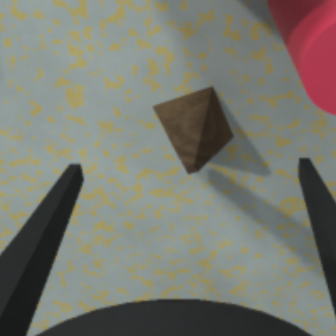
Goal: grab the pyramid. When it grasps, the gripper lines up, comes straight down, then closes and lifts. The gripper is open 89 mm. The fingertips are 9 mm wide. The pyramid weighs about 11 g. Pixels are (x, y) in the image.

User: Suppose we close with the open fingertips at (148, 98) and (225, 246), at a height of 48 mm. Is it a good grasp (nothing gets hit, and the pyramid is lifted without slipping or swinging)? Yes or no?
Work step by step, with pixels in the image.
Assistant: Way in: clear.
Between the pads: nothing. They close 7 mm short of it.
Answer: No
